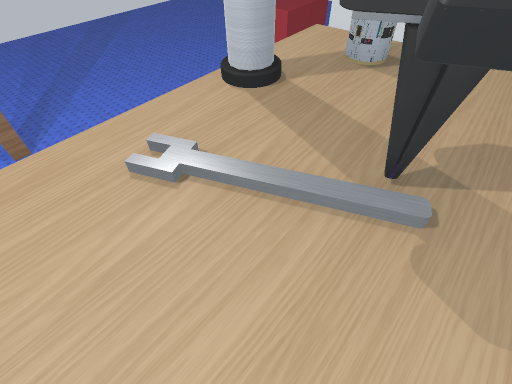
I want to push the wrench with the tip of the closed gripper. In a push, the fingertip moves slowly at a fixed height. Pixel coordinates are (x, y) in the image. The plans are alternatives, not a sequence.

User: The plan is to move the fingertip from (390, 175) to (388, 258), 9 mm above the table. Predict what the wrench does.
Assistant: It slides, and turns clockwise by about 20° (seen from above).

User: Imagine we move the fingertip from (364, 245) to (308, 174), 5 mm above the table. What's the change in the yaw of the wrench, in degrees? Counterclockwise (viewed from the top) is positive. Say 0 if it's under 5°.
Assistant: 16

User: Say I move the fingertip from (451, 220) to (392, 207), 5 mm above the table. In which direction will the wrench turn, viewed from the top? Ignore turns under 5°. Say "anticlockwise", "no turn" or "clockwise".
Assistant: no turn
